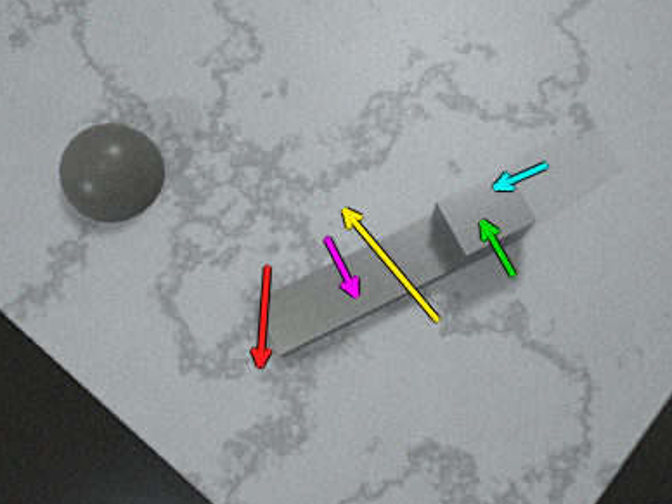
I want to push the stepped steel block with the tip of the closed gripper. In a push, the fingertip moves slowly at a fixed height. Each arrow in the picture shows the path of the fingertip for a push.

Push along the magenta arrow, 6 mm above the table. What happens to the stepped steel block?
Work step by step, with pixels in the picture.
The push goes from [327, 239] to [355, 294].
In the picture, it goes mostly down.
The center of mass is at [424, 250].
The push's line passes left of the center of mass.
Pushing down, left of the center of mass, turns it counterclockwise.
Answer: It slides, and turns counterclockwise by about 20° (seen from above).
